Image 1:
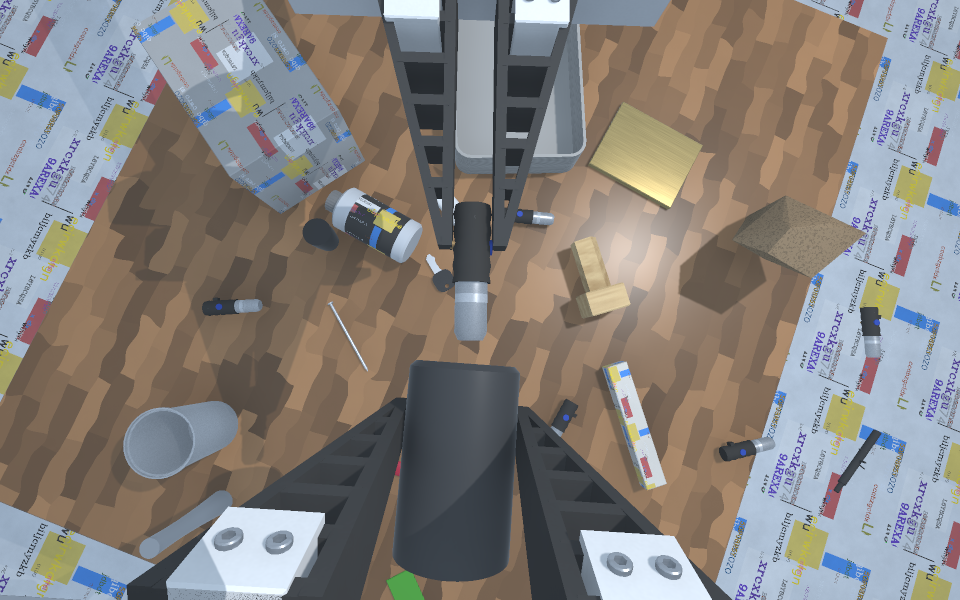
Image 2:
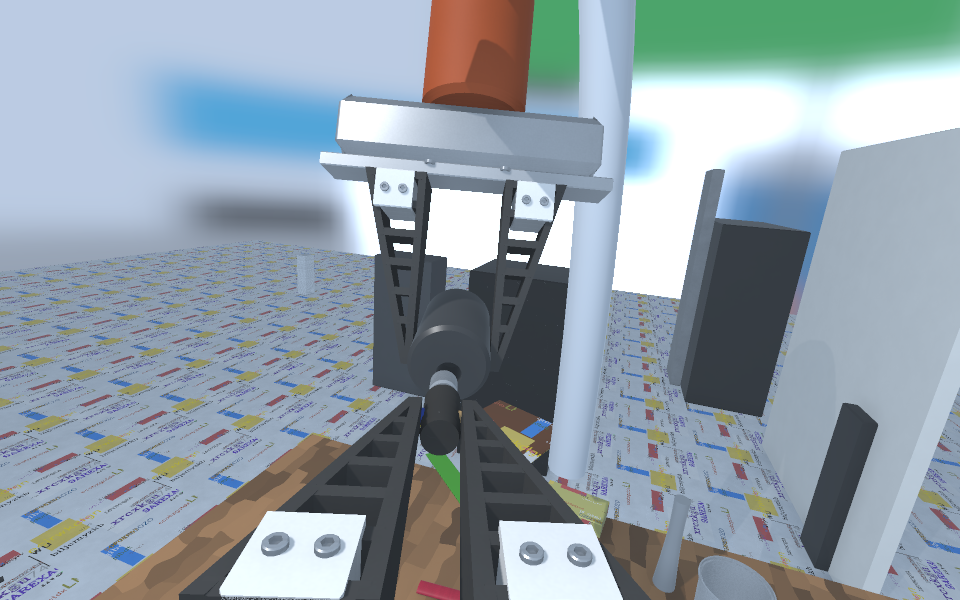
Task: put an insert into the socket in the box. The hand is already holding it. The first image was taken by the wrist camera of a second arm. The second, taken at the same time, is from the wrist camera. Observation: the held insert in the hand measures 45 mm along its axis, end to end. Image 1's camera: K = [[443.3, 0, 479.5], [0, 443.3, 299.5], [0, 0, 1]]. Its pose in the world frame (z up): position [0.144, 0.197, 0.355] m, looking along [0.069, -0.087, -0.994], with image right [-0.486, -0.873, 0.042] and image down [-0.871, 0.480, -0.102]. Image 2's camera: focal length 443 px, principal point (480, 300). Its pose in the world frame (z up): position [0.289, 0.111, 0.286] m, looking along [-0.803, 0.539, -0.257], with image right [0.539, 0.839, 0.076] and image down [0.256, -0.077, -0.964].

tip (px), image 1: (470, 340)
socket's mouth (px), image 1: (464, 363)
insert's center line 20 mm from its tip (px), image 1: (471, 280)
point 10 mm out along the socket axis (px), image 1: (467, 333)
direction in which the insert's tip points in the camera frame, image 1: [-0.02, 1.00, -0.05]
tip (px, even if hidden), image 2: (443, 380)
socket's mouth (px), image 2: (448, 374)
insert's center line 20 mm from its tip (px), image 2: (442, 402)
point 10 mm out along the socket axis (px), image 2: (446, 386)
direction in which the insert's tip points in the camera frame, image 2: [-0.05, -0.21, 0.98]
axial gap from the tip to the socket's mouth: 0.0078 m
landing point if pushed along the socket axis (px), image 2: (445, 372)
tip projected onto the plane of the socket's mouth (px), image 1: (468, 363)
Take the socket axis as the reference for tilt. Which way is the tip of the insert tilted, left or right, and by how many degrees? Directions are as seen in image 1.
Right, 3 degrees
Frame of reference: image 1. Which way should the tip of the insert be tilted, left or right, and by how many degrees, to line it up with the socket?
Left, 3 degrees
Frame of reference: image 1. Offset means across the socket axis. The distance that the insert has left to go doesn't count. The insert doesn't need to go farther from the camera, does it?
Yes, it does.
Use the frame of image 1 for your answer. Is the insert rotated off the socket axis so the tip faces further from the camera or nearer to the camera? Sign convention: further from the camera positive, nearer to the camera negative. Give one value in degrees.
+5
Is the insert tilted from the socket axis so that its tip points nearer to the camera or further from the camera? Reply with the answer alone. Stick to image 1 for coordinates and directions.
further
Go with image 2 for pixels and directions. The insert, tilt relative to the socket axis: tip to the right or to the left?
left
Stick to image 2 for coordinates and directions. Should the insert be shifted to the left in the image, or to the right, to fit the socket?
It should be shifted to the right.
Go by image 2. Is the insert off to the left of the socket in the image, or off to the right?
It's off to the left.
